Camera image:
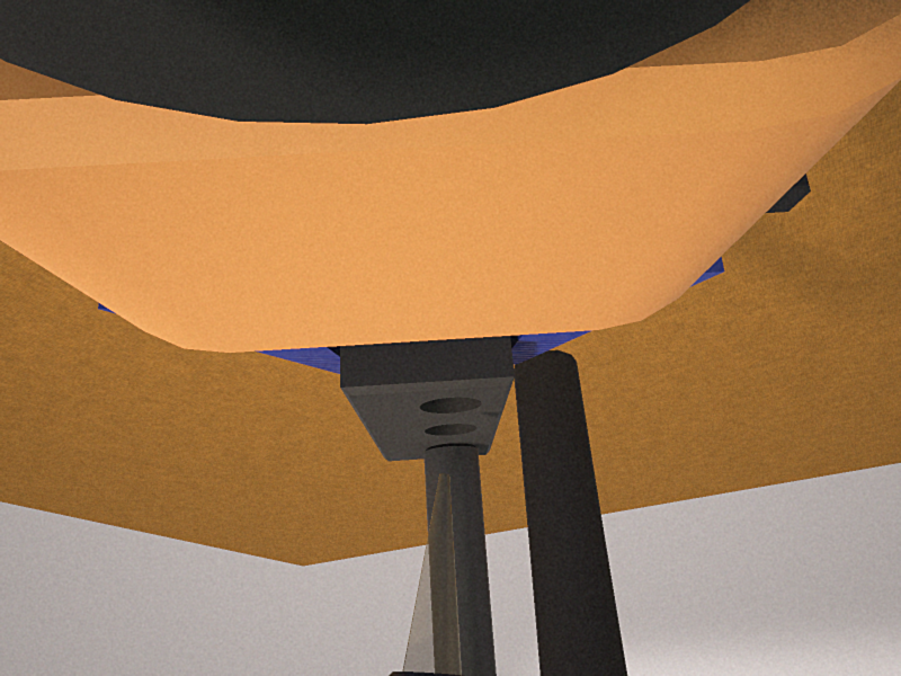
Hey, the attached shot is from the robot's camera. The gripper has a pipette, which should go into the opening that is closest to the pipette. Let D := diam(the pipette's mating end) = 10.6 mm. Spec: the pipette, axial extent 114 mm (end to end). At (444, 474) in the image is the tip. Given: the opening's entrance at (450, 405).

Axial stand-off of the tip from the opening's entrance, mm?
14.7 mm

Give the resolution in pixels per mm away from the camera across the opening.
1.1

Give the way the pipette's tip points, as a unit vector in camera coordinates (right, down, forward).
[0.06, -0.85, 0.52]

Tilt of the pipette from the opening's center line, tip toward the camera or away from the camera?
Away

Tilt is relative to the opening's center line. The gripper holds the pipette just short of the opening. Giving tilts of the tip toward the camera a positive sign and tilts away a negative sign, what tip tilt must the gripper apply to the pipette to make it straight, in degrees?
+11°

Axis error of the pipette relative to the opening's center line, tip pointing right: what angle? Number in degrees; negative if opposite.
7

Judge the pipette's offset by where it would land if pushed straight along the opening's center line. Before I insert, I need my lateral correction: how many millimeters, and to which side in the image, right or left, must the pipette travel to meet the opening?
2.3 mm, right

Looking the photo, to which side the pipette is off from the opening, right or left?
Left

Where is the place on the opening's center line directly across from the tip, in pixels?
(455, 474)

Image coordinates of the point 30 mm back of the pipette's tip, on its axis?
(434, 633)

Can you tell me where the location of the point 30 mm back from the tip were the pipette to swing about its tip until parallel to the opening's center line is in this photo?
(454, 633)

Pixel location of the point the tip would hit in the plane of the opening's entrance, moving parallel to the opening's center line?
(440, 406)

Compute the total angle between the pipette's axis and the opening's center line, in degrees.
13°
